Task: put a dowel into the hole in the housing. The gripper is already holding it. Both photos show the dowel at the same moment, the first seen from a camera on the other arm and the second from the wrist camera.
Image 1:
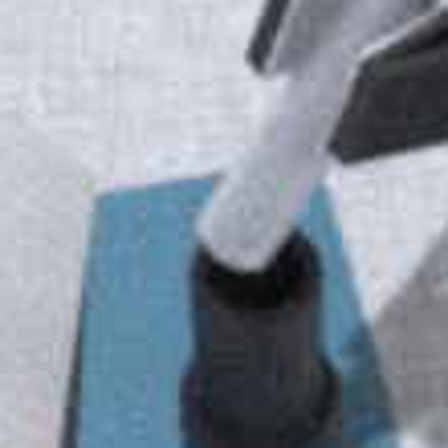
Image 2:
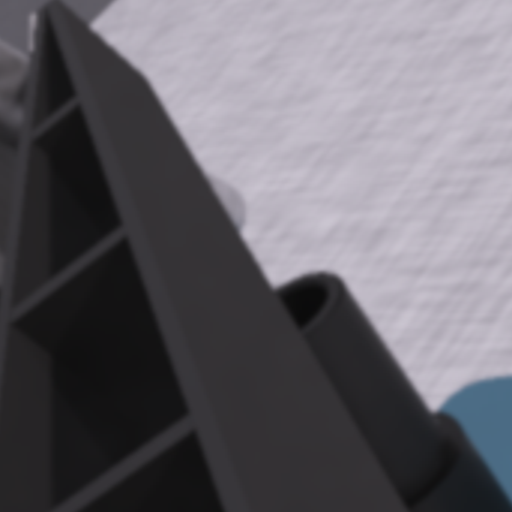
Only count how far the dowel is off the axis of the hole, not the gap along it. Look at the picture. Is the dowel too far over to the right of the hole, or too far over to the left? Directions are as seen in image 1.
left

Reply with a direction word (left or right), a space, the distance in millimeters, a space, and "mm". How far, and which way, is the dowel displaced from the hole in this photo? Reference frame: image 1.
left 2.8 mm

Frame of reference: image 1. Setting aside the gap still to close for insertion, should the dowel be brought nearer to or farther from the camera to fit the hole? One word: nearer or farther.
farther

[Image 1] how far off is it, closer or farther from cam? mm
closer, 5.0 mm

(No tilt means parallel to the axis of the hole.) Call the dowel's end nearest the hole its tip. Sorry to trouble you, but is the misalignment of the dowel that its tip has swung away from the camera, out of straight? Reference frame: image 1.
No

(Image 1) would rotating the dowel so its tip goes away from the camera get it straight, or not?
yes

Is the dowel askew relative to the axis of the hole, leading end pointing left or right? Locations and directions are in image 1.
Left

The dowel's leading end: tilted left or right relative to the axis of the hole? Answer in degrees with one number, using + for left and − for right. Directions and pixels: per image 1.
+28
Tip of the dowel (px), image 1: [230, 245]
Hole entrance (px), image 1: [255, 269]
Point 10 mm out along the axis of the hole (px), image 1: [254, 216]
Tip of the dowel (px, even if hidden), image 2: [220, 224]
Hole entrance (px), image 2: [286, 312]
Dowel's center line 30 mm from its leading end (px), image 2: [56, 125]
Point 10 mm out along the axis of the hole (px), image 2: [241, 248]
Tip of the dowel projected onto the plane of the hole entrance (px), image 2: [271, 298]
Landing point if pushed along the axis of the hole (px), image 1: [232, 306]
